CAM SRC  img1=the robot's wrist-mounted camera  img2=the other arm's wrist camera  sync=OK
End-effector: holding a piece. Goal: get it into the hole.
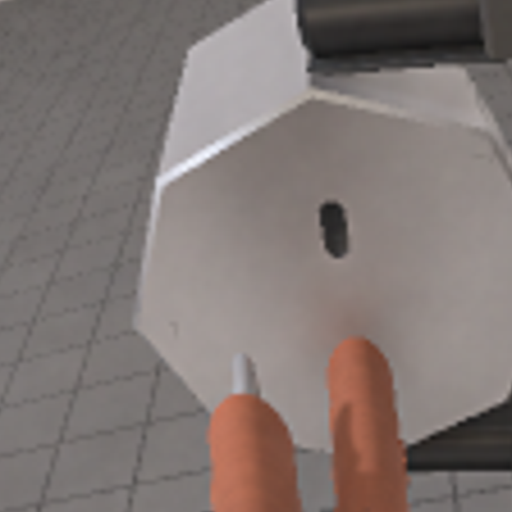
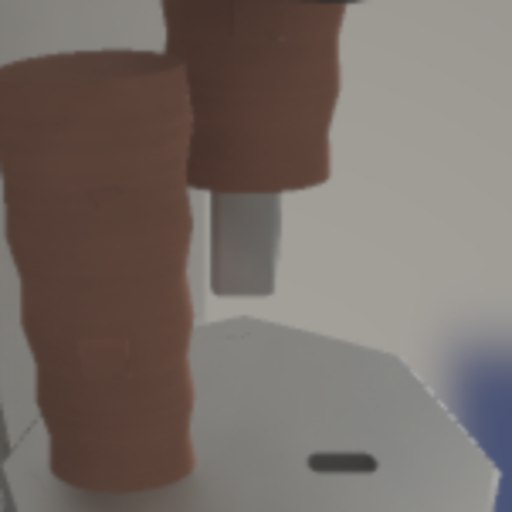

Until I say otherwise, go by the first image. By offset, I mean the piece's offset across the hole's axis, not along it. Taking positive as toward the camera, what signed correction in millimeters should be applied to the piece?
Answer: +14 mm

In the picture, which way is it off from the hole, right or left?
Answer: left

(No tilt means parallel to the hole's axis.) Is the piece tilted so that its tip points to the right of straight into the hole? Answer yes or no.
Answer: no

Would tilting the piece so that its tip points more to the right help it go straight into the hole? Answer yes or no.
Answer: yes

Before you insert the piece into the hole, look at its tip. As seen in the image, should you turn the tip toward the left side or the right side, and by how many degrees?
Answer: The right side, 4 degrees
